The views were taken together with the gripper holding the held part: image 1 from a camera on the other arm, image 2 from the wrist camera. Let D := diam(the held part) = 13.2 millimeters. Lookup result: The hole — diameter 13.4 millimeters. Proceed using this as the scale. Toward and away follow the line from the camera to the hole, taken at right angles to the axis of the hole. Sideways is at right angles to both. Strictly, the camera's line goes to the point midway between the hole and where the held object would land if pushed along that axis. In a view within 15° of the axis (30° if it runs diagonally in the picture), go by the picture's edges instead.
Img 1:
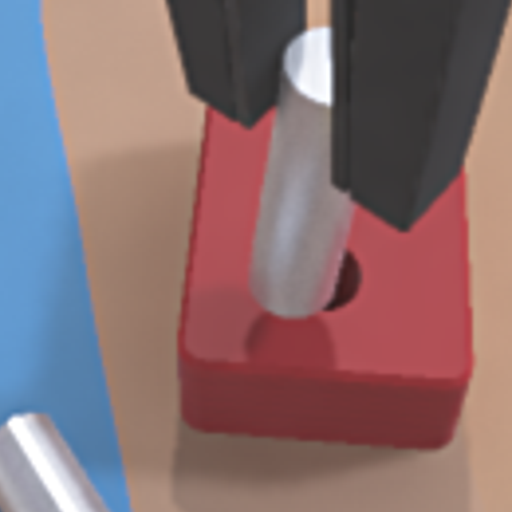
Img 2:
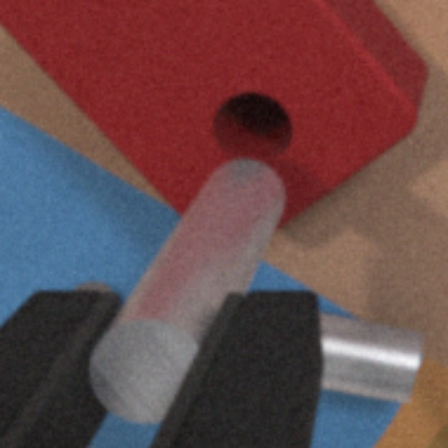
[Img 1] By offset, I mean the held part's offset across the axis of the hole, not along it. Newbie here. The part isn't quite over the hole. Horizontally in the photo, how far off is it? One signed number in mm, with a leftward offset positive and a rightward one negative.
+4.3 mm

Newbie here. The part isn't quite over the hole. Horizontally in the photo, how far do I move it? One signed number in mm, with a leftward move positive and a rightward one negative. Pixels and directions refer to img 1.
-4.3 mm

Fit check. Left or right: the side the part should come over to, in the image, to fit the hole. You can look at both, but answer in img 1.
Right

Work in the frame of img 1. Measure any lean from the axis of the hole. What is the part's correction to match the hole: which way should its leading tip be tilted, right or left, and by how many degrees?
Right, 4 degrees

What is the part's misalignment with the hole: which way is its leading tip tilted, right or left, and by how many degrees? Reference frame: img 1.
Left, 4 degrees

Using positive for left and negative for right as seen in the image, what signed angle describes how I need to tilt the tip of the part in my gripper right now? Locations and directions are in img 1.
-4°

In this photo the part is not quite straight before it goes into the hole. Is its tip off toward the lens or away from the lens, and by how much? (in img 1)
Toward the lens, 2°

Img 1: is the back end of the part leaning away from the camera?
yes

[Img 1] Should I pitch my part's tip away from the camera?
Yes.

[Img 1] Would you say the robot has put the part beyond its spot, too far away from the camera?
No

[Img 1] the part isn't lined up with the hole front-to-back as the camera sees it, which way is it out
forward, toward the camera

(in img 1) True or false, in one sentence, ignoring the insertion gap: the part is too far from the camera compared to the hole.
False, it is not too far from the camera.
